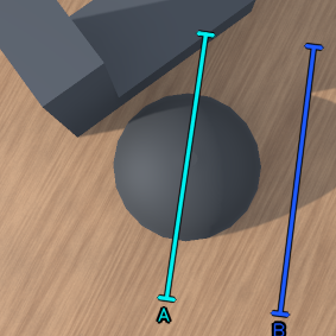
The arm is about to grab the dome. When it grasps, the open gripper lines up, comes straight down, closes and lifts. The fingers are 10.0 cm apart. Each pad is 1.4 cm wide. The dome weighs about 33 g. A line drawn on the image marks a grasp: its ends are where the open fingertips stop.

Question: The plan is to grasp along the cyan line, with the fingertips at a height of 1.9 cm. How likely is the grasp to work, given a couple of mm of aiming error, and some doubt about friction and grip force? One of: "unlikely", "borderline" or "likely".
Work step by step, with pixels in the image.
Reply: Open fingertips: (166, 298) and (205, 34)
Way in: clear.
The fingers overlap it by 1.1 cm from their tips.
They meet a corner or a slope.
That's too steep for friction to hold.
Answer: unlikely
